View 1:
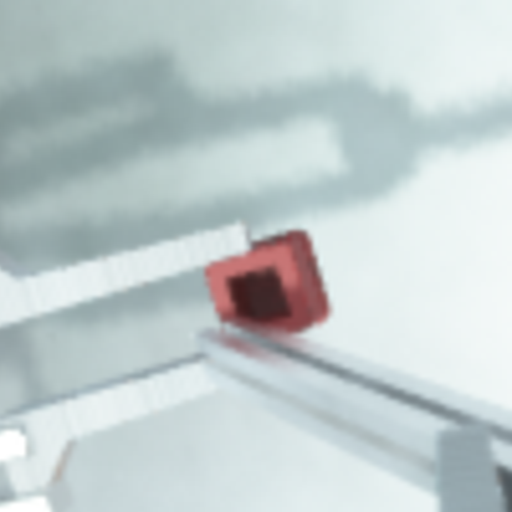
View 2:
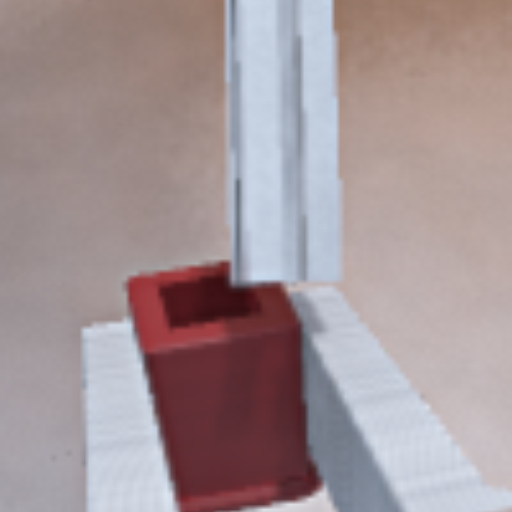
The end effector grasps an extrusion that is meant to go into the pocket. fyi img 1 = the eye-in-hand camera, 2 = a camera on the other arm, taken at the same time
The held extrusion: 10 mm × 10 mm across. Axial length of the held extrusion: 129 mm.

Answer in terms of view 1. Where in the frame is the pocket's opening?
[258, 297]

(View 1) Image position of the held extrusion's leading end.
[223, 348]

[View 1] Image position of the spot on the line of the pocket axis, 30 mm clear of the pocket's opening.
[232, 315]

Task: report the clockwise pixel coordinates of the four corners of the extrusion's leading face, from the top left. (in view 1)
[192, 333], [238, 314], [254, 362], [208, 381]

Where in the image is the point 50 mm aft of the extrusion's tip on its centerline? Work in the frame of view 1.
[332, 394]

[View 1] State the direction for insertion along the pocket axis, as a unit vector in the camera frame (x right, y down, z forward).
[0.02, -0.09, 1.00]

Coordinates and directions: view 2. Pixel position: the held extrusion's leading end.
[283, 282]

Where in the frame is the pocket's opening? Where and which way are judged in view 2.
[209, 298]

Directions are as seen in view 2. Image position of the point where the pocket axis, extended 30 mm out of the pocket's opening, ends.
[180, 50]

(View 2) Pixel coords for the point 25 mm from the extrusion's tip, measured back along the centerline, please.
[278, 53]

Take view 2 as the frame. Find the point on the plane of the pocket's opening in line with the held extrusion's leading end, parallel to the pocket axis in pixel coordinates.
[287, 323]

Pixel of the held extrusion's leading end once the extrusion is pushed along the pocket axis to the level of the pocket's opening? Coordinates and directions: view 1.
[228, 344]

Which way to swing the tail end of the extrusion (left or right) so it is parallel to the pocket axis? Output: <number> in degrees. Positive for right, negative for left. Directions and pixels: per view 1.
-30.0

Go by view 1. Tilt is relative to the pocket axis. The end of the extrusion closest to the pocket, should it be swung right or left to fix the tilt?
It should be swung right.

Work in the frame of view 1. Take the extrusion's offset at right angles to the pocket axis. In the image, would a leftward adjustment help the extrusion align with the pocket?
No

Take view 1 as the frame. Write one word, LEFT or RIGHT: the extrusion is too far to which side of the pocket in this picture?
LEFT

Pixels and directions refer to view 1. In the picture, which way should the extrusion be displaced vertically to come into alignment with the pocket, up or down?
Up

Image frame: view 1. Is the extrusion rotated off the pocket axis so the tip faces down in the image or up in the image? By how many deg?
Up, 1.0°
